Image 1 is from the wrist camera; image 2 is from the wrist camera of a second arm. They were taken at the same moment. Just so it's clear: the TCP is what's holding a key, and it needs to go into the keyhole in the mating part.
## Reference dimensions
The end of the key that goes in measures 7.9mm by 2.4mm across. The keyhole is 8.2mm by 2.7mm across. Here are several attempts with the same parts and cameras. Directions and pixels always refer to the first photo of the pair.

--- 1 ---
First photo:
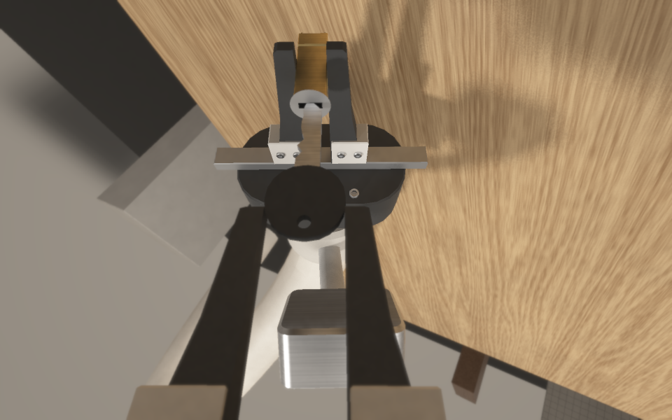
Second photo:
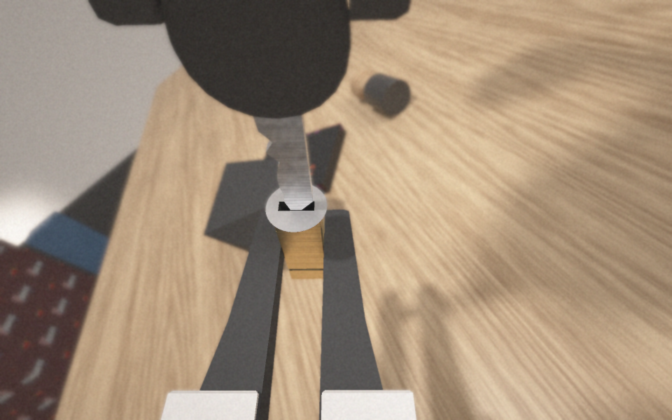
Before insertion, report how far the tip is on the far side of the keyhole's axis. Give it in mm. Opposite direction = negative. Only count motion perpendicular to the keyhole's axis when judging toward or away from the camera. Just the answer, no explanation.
0.0
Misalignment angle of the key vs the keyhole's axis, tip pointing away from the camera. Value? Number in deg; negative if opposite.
0
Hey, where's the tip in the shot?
[310, 105]
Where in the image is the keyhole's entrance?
[310, 105]

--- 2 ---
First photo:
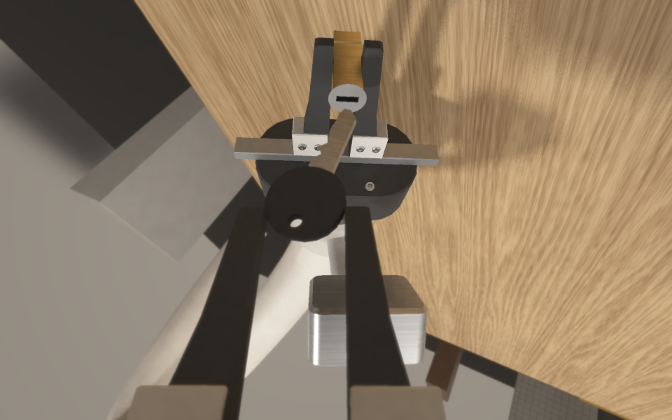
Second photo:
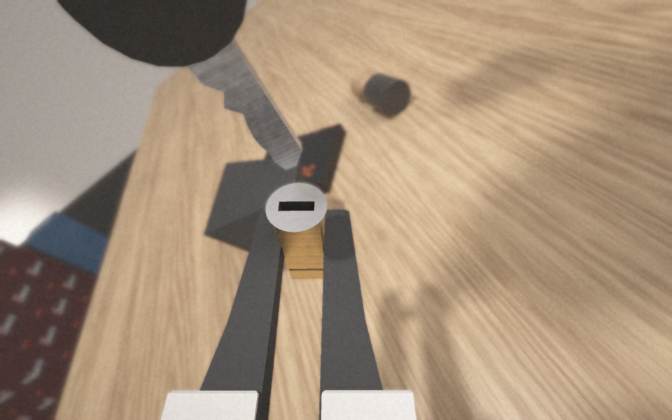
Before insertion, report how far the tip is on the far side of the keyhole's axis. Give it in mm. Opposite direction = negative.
-3.8
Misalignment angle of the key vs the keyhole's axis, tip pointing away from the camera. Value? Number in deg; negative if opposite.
2
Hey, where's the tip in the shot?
[347, 112]
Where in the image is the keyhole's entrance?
[347, 99]
